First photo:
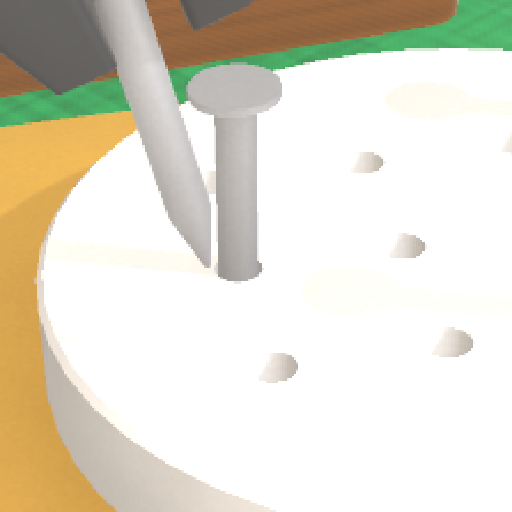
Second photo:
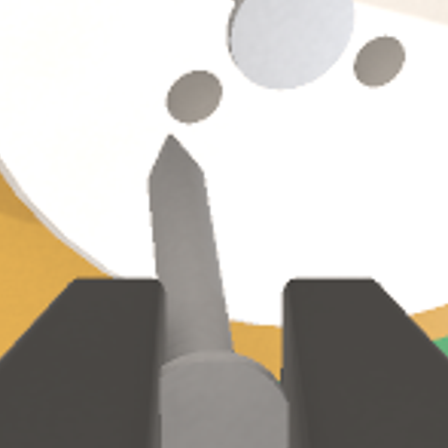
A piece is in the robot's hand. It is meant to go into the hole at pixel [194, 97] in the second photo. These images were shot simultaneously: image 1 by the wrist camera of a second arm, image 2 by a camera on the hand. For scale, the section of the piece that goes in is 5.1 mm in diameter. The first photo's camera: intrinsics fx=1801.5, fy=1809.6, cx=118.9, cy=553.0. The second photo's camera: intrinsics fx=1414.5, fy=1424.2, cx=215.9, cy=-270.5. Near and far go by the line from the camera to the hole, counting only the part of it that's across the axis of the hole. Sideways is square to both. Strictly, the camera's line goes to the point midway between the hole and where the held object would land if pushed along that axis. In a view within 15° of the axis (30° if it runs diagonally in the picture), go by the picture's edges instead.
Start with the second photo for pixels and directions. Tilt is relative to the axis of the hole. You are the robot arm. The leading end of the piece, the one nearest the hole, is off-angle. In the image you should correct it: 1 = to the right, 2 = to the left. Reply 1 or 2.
2

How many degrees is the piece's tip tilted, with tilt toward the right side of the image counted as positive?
11°

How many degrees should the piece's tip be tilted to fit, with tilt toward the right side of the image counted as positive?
-11°

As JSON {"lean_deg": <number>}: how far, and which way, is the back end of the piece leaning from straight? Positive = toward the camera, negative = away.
{"lean_deg": 10}

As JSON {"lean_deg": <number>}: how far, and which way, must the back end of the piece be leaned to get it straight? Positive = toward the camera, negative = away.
{"lean_deg": -10}

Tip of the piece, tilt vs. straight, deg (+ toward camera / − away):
-10°

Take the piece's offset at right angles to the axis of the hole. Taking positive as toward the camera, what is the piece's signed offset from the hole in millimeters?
+6.8 mm

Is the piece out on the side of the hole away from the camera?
No

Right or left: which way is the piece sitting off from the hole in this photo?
left

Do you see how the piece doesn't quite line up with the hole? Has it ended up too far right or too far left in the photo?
It's ended up too far left.
